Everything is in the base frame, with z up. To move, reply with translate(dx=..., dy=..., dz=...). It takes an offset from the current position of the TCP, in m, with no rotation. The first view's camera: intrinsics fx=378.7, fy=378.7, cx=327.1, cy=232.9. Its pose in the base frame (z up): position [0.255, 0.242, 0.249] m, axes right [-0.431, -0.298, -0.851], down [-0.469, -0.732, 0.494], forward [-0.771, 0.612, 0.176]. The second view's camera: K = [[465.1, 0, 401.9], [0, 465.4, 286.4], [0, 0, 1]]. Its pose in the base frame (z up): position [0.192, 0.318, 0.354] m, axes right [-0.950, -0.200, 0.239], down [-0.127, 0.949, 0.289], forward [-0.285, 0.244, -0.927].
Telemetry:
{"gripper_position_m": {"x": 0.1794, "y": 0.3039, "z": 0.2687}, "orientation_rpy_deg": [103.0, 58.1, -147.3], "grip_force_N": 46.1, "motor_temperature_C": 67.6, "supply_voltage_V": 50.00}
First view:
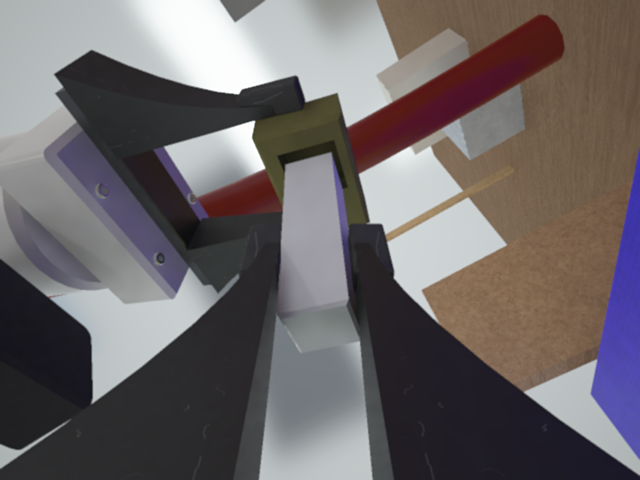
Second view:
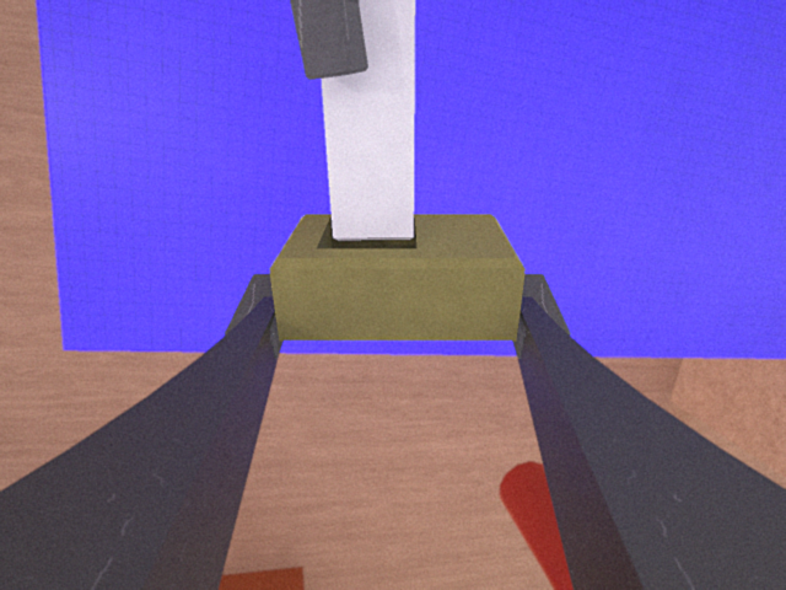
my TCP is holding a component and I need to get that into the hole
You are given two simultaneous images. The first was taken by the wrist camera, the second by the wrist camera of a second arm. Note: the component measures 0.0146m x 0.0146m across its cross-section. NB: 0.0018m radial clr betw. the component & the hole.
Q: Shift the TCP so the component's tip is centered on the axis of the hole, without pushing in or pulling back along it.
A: translate(dx=0.0011, dy=0.0002, dz=-0.0003)
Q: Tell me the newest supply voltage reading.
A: 50.00 V
